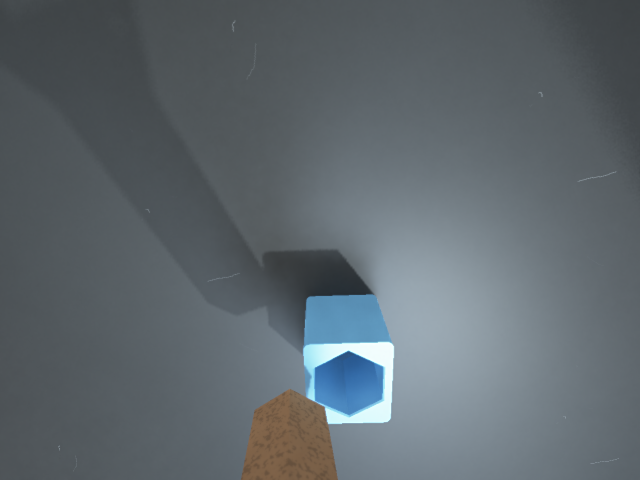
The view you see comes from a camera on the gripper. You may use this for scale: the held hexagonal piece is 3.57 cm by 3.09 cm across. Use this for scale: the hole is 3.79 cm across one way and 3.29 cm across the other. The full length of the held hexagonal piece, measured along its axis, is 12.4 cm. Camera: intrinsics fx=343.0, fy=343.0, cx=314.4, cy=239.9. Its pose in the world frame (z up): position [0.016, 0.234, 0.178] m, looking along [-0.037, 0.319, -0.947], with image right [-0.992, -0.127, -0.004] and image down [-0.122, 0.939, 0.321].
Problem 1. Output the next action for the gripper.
Tilt the held hexagonal piece's rear end 4 deg left and 15 deg away from the camera, pivoting on its tip. Twist it 2 deg counterclockwise, as seen from its rear end. Shift the held hexagonal piece 27.0 mm right and 9.5 mm toward the camera. Then guide it straight in.
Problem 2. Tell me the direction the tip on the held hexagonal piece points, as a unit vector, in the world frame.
[0.04, 0.27, -0.96]
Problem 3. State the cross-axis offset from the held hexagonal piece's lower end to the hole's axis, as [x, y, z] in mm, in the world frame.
[-25.3, -13.3, 0.0]
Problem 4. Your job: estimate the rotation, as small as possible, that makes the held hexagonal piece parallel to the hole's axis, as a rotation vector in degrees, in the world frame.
[-16, 2, 0]
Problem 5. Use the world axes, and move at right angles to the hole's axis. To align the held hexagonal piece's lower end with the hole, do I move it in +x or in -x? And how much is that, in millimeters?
25.3 mm -x
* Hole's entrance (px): [348, 385]
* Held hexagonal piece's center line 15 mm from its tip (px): [290, 450]
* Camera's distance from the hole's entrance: 17.7 cm
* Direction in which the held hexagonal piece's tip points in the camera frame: [-0.07, -0.06, 1.00]
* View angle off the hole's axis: 42 deg
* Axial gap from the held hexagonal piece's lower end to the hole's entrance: 15.1 mm
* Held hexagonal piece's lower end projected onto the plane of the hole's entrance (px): [292, 401]
